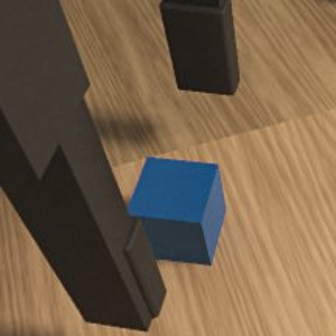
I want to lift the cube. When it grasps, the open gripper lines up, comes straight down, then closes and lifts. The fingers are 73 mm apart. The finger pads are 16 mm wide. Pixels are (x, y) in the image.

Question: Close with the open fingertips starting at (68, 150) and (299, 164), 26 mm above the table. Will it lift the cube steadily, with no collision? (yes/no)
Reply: no
